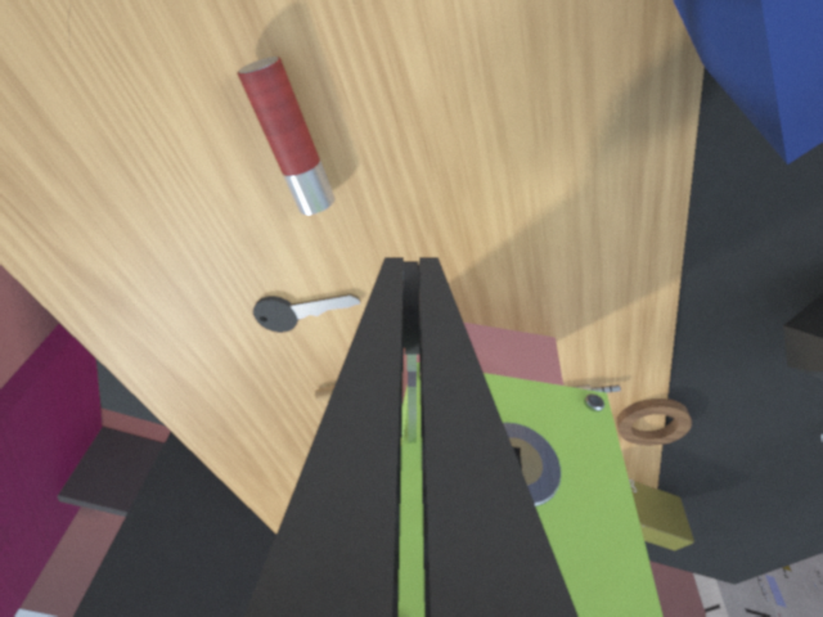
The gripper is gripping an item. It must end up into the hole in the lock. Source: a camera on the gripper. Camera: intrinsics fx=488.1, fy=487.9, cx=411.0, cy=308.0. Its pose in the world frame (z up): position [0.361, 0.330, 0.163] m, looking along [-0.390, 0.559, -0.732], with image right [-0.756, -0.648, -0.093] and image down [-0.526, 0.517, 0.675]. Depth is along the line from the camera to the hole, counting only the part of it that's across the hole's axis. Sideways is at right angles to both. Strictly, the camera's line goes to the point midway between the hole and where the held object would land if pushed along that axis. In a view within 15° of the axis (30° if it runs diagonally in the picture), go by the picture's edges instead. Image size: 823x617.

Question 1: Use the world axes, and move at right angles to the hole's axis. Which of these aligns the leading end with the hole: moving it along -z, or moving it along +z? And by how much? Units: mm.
1.1 mm +z
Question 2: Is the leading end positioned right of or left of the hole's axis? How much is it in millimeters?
28.2 mm left
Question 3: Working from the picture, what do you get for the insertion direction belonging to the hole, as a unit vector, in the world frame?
[-0.54, 0.84, 0.00]
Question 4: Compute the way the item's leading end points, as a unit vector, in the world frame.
[-0.66, 0.73, 0.17]
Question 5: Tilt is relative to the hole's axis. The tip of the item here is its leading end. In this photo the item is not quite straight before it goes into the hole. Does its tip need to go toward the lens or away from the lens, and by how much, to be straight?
Away from the lens, 7°
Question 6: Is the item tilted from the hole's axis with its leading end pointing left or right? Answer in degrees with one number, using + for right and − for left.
12
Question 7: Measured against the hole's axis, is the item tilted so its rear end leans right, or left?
left
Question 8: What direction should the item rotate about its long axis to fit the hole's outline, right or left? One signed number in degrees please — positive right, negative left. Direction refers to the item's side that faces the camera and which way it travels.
-5
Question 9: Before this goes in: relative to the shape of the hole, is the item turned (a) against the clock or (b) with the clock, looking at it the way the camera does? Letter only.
a
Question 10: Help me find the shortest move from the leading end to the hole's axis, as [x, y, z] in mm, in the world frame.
[-24.7, -15.9, 1.1]
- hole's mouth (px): (517, 460)
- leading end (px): (412, 439)
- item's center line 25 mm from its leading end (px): (412, 369)
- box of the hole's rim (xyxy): [511, 446, 522, 475]
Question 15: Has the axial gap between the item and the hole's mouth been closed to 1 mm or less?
yes
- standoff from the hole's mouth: 0.5 mm
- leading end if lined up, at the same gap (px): (517, 459)
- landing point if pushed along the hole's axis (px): (412, 440)
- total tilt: 14 degrees
